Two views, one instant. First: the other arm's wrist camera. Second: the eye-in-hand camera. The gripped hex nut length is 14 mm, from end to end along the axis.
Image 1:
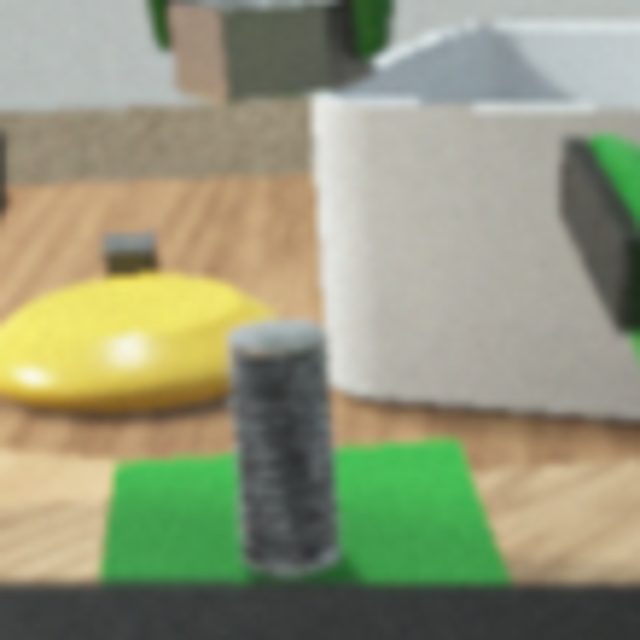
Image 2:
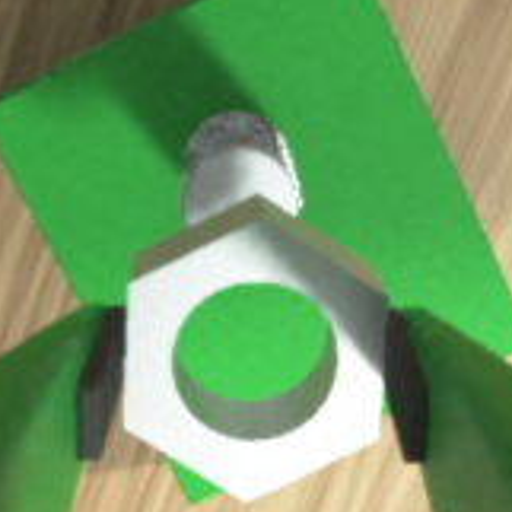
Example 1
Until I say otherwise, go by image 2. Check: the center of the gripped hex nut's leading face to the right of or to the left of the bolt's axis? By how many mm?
Right, 0.5 mm

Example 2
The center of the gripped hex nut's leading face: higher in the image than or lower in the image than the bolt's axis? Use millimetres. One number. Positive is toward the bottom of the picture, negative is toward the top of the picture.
6.0
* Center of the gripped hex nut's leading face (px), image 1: x=276, y=86
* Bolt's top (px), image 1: x=277, y=333
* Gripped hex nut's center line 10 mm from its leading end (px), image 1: x=270, y=19
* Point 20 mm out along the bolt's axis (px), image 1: x=269, y=203
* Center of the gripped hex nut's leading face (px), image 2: x=249, y=326
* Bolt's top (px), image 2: x=240, y=206
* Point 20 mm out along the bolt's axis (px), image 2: x=242, y=239
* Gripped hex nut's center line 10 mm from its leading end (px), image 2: x=253, y=352
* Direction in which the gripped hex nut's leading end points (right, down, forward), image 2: [-0.06, -0.29, 0.95]
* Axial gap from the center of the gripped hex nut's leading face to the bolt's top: 36.4 mm
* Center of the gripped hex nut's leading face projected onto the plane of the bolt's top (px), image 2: x=244, y=251
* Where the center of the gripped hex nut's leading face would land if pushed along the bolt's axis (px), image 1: x=290, y=321
